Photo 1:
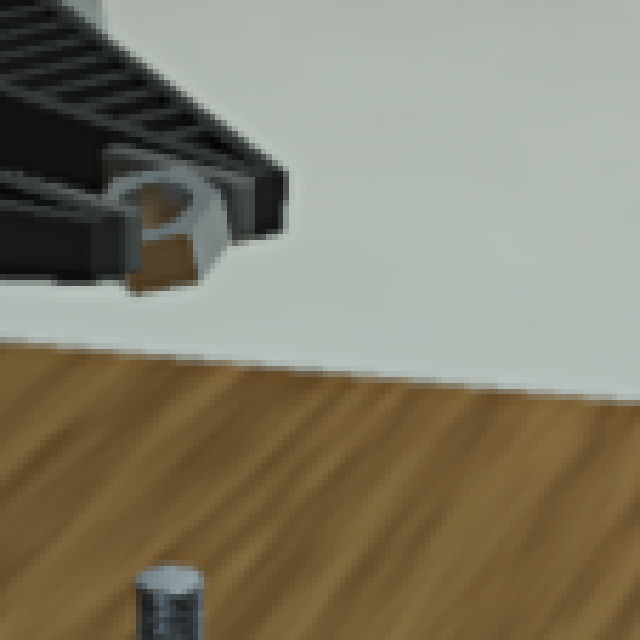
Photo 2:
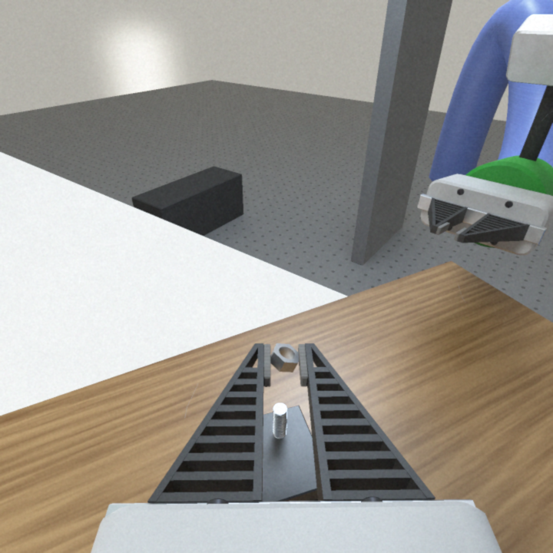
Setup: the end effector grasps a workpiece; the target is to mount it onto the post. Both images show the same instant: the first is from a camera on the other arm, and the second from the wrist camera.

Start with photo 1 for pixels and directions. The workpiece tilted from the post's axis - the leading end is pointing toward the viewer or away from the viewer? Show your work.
If it were straight, the workpiece would be seen about 74° from end-on
It's seen about 56° from end-on
Its back end leans 74 - 56 = 18° toward the viewer, so its leading end points away from the viewer
Answer: away
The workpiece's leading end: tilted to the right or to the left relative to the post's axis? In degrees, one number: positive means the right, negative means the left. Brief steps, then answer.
Leading end at [164, 257]
10 mm back along its center line: [139, 152]
If it were straight, that would be at [163, 133]
The difference has a component of 24.6 px to the left
At about 12.65 px/mm, that's 24.6 / 12.65 = 1.9 mm
Its back end leans asin(1.9 / 10) = 11° that way, so its leading end points to the right
Answer: 11
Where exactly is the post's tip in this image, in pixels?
[169, 578]
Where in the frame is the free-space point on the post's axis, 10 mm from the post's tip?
[168, 463]
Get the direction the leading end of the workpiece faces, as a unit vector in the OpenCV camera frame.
[0.20, 0.69, 0.69]
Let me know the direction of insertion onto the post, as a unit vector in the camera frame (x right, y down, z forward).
[0.01, 0.90, 0.44]
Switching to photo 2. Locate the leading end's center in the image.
[281, 362]
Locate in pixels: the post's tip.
[280, 408]
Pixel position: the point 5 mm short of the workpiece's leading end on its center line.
[287, 353]
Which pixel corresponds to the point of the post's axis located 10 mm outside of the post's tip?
[280, 392]
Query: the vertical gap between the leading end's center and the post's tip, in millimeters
27.3 mm
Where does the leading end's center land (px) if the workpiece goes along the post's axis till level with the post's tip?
[280, 408]
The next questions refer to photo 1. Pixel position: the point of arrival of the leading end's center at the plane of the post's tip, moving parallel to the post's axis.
[167, 578]
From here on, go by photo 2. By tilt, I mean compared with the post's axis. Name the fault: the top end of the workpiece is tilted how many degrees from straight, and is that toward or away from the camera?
7 degrees away from the camera
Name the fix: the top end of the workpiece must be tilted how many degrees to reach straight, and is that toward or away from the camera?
7 degrees toward the camera
